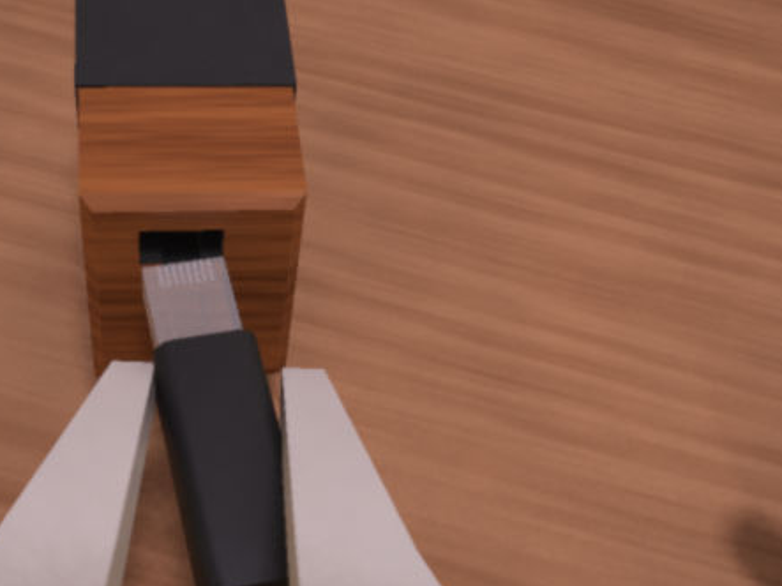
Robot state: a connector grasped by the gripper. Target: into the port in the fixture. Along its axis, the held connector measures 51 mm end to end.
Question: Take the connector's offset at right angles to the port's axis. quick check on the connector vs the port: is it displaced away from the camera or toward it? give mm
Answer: away from the camera, 1.1 mm
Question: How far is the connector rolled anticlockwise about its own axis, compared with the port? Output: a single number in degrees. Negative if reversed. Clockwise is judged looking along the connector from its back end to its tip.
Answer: +1
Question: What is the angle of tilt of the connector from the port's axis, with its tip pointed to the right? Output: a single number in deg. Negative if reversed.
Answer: -8
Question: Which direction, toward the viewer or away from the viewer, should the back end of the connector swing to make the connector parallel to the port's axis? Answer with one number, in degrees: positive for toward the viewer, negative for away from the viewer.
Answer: +4
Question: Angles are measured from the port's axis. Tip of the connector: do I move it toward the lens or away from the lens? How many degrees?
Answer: Away from the lens, 4°
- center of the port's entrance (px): (181, 247)
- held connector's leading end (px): (182, 275)
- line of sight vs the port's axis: 48°
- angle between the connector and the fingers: 39°
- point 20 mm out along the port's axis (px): (187, 358)
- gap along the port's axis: 4.4 mm
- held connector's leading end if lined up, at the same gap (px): (182, 270)
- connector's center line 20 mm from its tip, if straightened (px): (189, 389)
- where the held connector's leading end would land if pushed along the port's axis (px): (181, 252)
